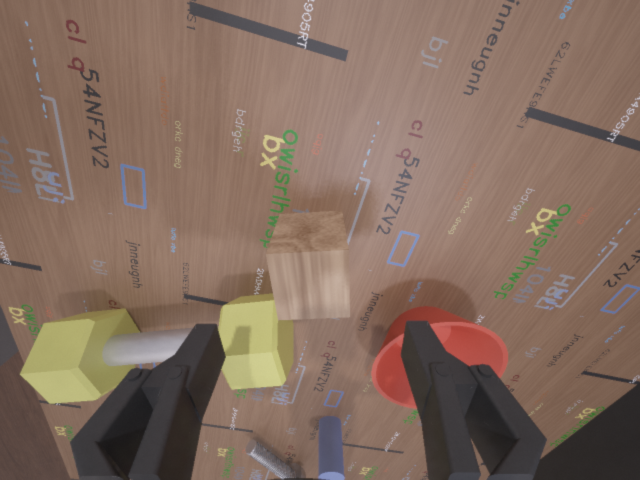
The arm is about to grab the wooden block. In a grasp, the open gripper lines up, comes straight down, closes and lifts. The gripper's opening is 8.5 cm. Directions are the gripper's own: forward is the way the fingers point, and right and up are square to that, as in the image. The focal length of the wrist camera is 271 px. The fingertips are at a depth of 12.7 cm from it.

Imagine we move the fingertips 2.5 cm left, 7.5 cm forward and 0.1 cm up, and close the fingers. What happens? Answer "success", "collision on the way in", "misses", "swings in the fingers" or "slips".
collision on the way in

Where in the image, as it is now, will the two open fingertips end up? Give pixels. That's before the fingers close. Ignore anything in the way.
(220, 256) and (340, 254)

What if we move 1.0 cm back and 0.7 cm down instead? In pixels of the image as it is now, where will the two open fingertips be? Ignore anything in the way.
(217, 368) and (406, 366)

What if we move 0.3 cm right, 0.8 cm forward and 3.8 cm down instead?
(244, 377) and (396, 376)

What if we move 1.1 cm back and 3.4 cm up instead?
(194, 300) and (421, 297)

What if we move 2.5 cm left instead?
(169, 342) and (349, 339)
